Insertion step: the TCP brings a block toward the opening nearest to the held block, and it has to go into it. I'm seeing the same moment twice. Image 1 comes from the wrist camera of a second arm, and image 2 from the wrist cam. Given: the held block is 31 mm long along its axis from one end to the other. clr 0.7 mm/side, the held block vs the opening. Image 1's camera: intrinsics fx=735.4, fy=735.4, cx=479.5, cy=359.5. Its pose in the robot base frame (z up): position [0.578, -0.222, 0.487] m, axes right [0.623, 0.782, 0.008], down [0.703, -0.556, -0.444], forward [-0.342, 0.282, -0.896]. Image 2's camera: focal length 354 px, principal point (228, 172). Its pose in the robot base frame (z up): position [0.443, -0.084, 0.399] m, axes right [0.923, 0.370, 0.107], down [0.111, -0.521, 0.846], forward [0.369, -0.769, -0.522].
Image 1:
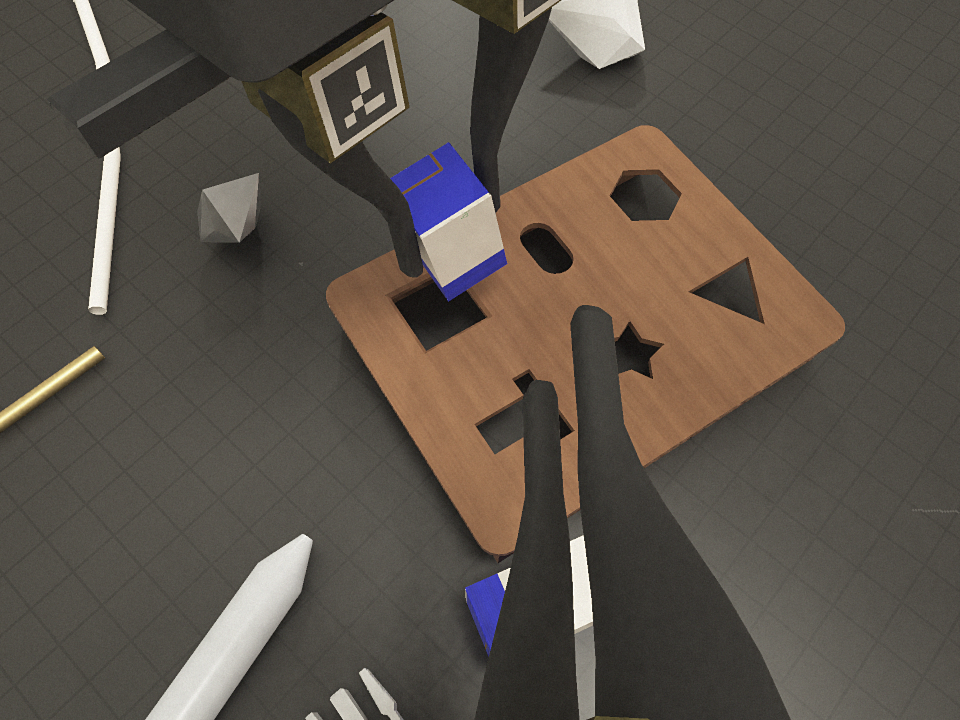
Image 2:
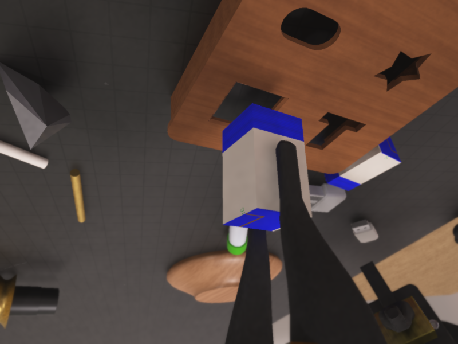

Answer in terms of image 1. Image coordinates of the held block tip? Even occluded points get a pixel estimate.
(459, 258)
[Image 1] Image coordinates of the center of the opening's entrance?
(438, 305)
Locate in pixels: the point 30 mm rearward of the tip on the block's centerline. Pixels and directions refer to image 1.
(436, 191)
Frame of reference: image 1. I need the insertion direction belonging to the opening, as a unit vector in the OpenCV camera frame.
[-0.01, 0.44, 0.90]
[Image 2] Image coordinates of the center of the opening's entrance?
(247, 110)
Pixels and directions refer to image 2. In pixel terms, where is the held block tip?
(260, 124)
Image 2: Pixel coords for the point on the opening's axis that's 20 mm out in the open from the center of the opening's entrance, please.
(255, 157)
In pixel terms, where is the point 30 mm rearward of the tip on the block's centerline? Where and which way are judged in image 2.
(266, 217)
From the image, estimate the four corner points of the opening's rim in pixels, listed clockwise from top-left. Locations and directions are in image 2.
(236, 84), (285, 99), (256, 132), (211, 120)
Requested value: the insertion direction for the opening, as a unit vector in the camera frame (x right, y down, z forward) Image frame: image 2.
[-0.11, -0.85, 0.52]
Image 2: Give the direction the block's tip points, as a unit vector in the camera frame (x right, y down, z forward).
[-0.01, -0.92, 0.39]
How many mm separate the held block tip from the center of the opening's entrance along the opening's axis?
13 mm
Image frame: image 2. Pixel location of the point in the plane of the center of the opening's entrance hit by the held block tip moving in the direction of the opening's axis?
(254, 93)
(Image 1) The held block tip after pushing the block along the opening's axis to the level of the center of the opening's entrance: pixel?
(460, 286)
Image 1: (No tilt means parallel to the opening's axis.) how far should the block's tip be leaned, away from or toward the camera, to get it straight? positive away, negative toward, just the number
-4°
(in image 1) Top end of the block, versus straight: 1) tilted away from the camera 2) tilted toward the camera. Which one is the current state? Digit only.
2
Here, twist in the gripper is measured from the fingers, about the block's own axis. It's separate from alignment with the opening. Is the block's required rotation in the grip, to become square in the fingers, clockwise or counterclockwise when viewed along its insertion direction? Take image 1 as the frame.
Counterclockwise
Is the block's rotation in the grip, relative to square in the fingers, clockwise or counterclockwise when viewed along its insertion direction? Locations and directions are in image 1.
Clockwise
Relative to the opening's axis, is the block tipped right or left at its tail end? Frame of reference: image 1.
Left
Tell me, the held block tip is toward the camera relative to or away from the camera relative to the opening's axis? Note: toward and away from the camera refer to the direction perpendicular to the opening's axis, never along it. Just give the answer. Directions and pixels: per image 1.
Away
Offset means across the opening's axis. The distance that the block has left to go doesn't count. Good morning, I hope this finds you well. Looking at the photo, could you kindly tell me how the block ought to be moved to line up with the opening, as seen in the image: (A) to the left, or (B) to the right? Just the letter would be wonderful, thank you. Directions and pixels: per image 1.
A
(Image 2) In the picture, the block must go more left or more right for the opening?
More left
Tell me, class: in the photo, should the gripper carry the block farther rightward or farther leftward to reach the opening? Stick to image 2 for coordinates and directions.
It should carry it farther leftward.
